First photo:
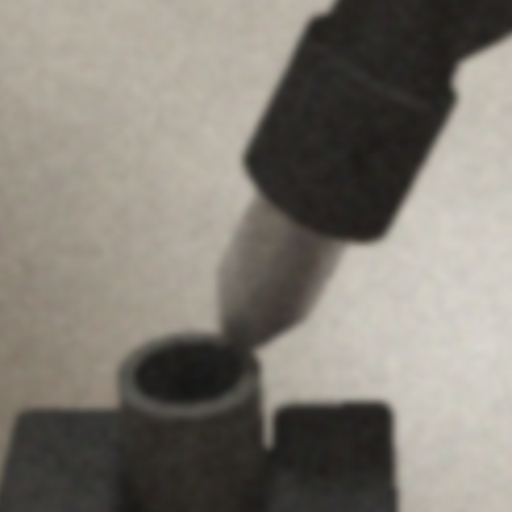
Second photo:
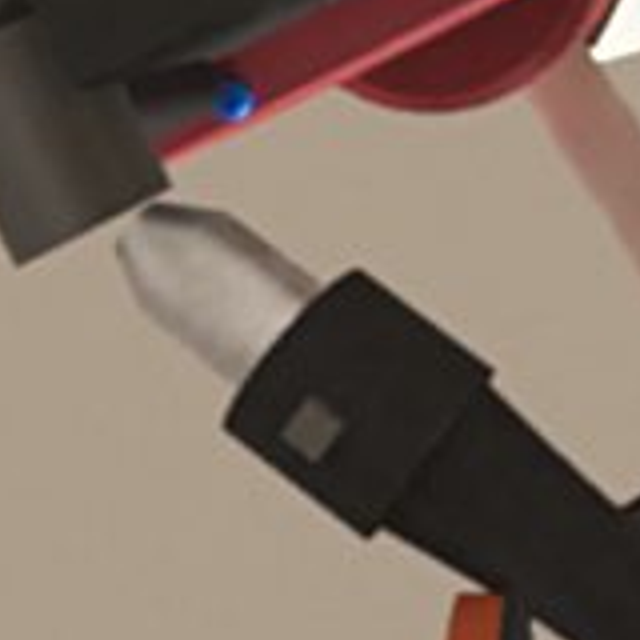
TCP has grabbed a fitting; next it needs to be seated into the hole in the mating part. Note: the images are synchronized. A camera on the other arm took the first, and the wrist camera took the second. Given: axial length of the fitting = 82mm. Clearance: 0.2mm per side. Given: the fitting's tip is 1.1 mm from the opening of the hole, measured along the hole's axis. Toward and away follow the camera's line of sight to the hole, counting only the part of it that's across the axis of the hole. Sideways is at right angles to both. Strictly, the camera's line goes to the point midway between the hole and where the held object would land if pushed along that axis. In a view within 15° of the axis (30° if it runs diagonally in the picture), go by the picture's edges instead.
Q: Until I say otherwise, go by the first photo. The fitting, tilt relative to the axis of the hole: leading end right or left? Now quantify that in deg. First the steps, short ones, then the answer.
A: Leading end at [241, 333]
20 mm back along its center line: [362, 100]
If it were straight, that would be at [222, 90]
The difference has a component of 141.0 px right
At about 14.62 px/mm, that's 141.0 / 14.62 = 9.6 mm
Its tail end leans asin(9.6 / 20) = 29° that way, so its leading end points left
So: Left, 29°
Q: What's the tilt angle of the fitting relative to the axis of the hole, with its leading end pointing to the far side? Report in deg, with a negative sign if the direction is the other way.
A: -5
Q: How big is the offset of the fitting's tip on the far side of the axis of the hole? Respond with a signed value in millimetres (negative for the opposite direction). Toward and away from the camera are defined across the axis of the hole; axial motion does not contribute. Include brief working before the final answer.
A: The first photo: leading end at [241, 333], hole at [188, 372]
The second photo: leading end at [137, 226], hole at [96, 226]
Let g be the gap along the axis, d the offset away from the first photo's camera, and s the offset to the right in the first photo
s ≈ 4.0 mm
In the first photo it looks 2.4 mm out along the axis: 0.81 g + 0.58 d - 0.01 s = 2.4
In the second photo it looks 1.2 mm out along the axis: 1.0 g + 0.01 d + 0.01 s = 1.2
Solving: g = 1.1 mm, d = 2.6 mm
So: 2.6
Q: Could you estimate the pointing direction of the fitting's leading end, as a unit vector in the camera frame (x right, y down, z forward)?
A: [-0.39, 0.88, 0.26]
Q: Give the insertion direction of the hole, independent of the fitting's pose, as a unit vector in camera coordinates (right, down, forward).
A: [0.10, 0.93, 0.35]
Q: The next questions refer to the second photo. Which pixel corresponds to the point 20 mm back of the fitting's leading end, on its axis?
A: [391, 420]
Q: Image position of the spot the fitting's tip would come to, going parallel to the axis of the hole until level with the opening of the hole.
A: [129, 210]
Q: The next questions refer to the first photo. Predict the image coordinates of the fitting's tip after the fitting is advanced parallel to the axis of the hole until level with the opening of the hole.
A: [242, 346]
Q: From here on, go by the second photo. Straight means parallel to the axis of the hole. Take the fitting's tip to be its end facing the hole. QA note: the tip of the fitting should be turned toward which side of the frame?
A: Right
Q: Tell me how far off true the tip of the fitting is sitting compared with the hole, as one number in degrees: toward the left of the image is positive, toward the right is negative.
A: 23°
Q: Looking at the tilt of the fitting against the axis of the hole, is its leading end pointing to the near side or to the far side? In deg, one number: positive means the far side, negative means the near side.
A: 19
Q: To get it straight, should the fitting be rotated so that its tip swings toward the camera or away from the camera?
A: Toward the camera
